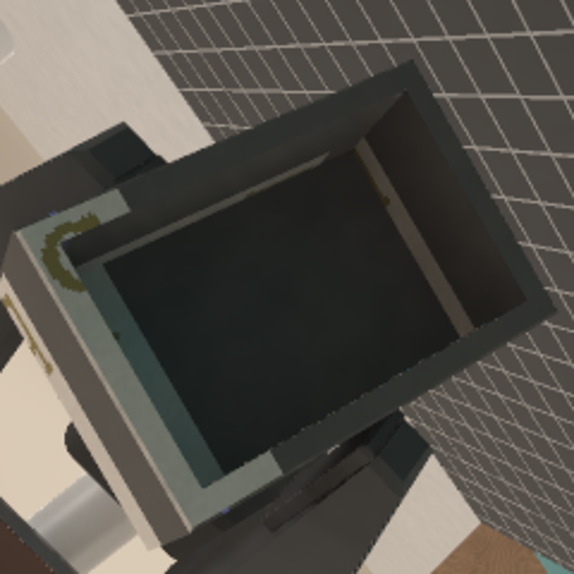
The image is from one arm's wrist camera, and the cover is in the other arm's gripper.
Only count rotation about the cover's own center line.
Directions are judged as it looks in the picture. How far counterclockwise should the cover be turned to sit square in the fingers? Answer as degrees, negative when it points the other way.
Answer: 14
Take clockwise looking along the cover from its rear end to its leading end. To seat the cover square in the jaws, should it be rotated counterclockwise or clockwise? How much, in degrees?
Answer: Clockwise, 14°
